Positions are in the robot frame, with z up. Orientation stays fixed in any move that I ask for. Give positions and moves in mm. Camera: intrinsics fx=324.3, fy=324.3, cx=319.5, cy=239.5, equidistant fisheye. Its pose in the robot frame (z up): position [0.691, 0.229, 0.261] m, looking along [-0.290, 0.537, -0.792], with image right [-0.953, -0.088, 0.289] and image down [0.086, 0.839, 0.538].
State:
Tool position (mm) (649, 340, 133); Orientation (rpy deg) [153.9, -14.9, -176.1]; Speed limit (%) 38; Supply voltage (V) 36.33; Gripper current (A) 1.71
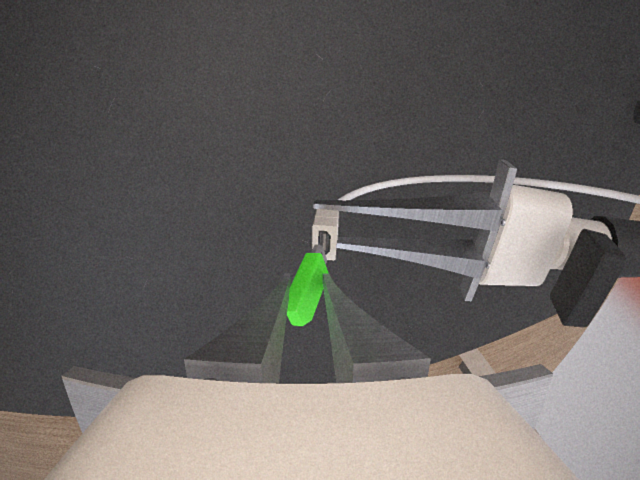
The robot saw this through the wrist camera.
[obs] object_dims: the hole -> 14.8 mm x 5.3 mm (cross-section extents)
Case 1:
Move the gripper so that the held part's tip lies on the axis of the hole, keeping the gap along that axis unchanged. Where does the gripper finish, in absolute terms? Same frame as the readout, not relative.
(648, 335, 133)
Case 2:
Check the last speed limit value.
38%
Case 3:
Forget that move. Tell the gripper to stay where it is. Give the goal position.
(649, 340, 133)
